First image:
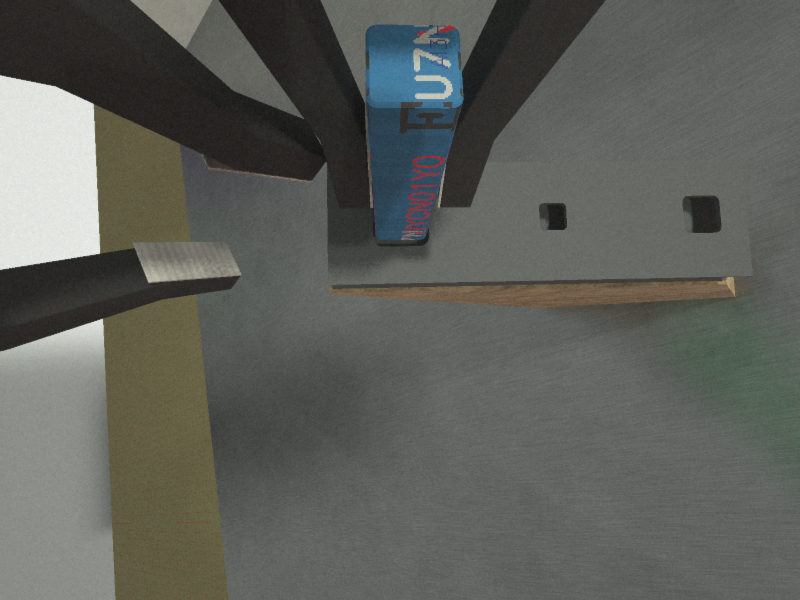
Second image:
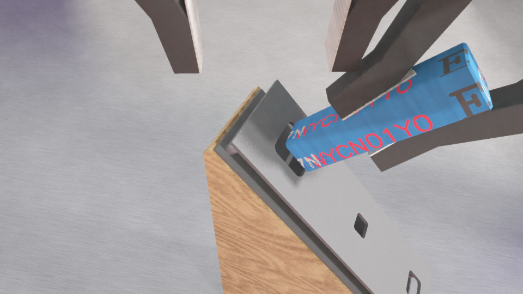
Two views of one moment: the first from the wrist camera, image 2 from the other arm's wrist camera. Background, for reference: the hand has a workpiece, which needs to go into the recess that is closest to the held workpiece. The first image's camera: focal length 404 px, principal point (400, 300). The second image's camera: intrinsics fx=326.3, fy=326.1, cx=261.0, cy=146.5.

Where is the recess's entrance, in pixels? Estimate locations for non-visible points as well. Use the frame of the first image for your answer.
(400, 218)
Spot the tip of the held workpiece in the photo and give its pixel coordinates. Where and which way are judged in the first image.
(400, 216)
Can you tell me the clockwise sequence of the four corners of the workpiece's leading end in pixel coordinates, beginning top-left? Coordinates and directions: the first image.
(377, 195), (422, 195), (424, 238), (377, 239)
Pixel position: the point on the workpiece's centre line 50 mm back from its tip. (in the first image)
(407, 135)
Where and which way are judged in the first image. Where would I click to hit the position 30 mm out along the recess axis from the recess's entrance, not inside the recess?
(403, 191)
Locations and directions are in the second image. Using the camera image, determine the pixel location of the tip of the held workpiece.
(301, 147)
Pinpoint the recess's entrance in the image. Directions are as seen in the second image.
(295, 148)
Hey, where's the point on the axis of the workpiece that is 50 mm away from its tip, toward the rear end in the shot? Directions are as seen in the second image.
(407, 103)
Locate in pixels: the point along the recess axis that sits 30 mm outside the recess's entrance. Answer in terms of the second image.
(348, 131)
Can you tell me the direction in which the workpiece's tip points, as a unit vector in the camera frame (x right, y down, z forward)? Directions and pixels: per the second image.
[-0.70, 0.32, 0.64]
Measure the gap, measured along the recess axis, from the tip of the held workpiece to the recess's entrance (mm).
4.1 mm
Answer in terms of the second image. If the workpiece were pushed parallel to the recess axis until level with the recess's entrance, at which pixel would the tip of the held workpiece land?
(294, 149)
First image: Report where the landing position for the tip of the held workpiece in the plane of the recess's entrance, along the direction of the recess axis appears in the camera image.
(400, 219)
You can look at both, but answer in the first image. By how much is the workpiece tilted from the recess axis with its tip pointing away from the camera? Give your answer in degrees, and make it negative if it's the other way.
-7
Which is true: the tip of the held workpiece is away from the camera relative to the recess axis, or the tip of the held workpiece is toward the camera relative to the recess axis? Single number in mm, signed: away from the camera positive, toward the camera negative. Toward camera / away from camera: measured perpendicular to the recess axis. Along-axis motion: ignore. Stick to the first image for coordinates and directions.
-0.4
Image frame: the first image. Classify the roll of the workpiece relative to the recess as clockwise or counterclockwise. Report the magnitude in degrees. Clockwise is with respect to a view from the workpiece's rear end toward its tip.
0°
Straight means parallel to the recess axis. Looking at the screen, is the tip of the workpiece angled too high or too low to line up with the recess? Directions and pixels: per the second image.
Too low
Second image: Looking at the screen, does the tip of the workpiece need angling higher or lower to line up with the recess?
Higher
